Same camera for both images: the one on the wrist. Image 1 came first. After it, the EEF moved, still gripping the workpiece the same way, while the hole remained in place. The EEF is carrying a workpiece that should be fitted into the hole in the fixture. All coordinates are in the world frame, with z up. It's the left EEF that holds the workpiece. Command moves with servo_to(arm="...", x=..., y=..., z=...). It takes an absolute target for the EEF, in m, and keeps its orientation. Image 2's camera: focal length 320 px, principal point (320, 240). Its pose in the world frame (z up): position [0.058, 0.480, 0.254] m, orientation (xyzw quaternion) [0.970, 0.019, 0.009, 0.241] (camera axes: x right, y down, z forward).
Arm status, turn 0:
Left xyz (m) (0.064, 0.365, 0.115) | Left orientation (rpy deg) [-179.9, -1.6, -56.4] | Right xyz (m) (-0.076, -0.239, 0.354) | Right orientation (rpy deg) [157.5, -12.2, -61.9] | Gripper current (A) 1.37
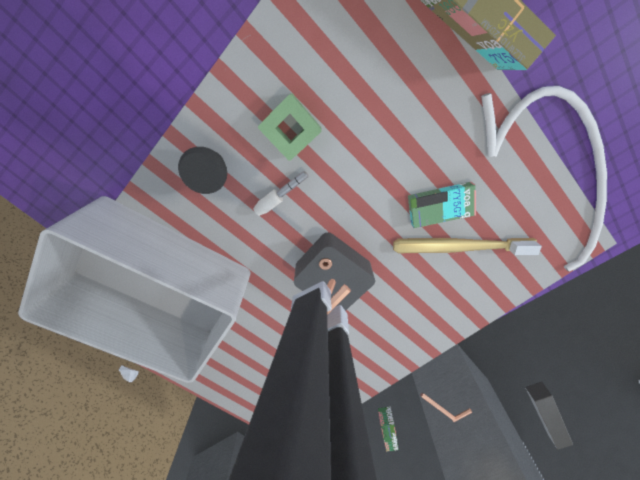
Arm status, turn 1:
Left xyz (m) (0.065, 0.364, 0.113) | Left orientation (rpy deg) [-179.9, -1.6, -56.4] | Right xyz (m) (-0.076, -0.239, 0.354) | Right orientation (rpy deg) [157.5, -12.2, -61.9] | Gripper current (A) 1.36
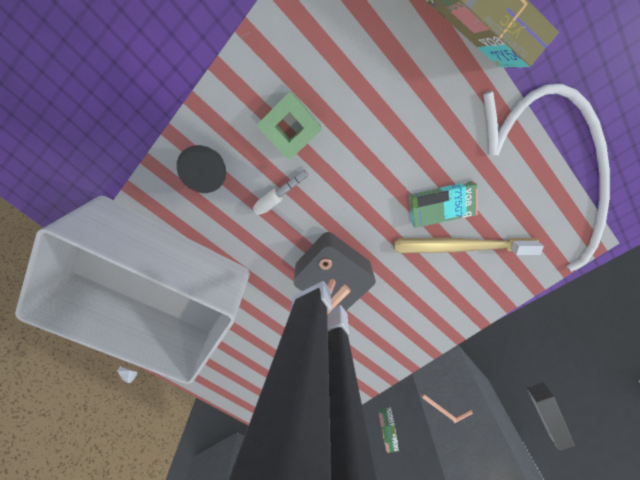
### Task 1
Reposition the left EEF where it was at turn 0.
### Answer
servo_to(arm="left", x=0.064, y=0.365, z=0.115)
